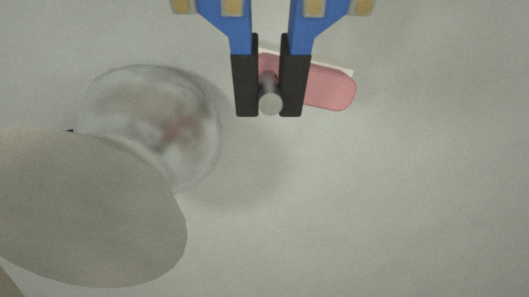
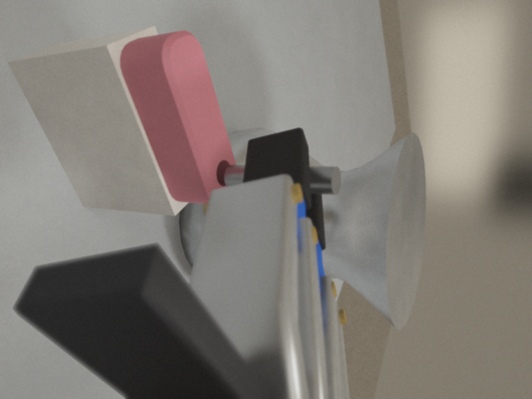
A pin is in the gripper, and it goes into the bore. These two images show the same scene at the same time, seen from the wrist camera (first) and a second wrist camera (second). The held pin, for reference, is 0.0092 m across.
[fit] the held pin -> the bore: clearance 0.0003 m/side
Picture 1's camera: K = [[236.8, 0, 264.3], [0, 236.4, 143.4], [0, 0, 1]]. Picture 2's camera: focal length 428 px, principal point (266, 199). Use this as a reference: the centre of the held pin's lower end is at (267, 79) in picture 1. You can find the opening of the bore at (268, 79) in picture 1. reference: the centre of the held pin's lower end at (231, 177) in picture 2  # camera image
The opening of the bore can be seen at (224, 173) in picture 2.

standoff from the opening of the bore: 3.3 mm
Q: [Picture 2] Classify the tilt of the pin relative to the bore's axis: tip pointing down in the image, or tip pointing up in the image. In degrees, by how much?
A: 0°
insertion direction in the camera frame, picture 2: [-0.87, -0.06, 0.48]
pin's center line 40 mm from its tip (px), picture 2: (334, 180)
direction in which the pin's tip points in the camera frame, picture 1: [-0.02, -0.48, 0.87]
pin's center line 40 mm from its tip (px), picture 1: (270, 104)
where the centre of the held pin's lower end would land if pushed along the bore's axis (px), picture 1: (266, 77)
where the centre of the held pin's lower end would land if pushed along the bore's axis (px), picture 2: (224, 176)
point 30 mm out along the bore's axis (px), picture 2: (297, 175)
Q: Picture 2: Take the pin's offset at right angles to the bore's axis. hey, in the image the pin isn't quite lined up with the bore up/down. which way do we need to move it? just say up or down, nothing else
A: up
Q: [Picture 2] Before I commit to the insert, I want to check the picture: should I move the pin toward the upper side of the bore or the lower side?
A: Move it toward the upper side in the picture.
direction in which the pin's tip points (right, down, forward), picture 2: [-0.87, -0.05, 0.48]
